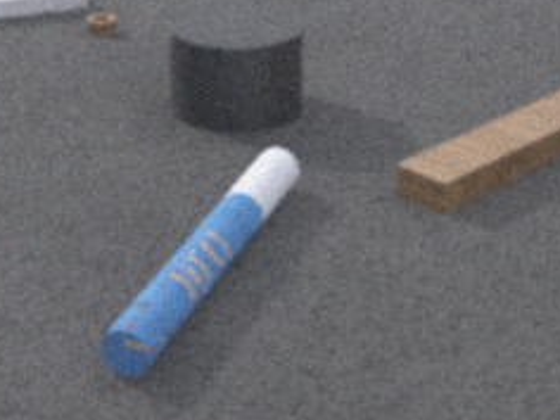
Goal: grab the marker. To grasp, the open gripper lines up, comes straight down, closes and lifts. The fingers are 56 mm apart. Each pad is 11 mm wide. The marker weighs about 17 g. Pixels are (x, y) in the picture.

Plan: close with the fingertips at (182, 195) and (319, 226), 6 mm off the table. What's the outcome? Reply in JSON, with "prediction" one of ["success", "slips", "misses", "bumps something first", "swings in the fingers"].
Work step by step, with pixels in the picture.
Way in: clear.
The fingers overlap it by 10 mm from their tips.
Width at the pads: 16 mm
Once gripped, the pads press on it head-on.
Weight: about 17 g
Center of mass: (211, 249), 34 mm horizontally from the middle of where it's gripped
The pads can hold that.
Answer: {"prediction": "success"}
